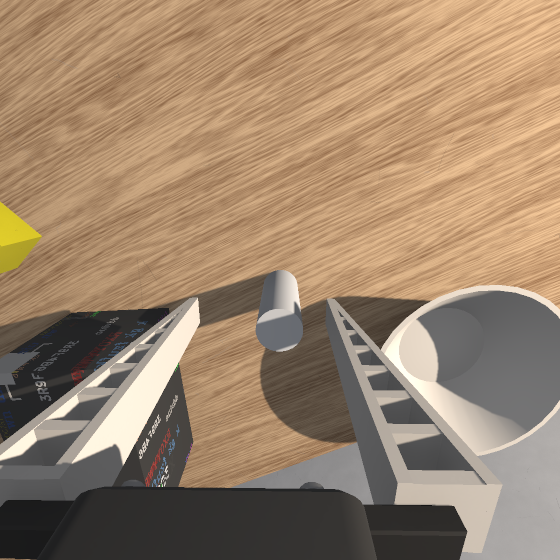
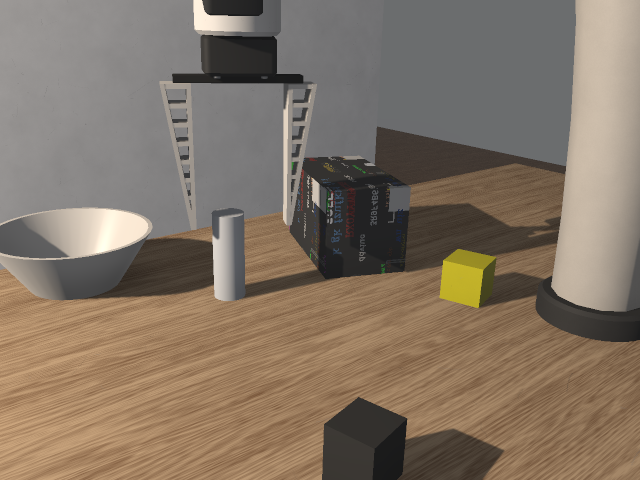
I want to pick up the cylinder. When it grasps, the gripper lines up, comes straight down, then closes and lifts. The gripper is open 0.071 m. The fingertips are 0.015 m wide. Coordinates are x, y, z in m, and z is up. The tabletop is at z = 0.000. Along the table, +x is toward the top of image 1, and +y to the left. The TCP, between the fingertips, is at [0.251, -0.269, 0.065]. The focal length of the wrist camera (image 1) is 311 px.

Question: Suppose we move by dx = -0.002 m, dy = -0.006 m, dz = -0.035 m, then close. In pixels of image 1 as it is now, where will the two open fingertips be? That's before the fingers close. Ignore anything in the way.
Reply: [222, 292] and [328, 292]

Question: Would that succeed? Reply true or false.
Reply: true
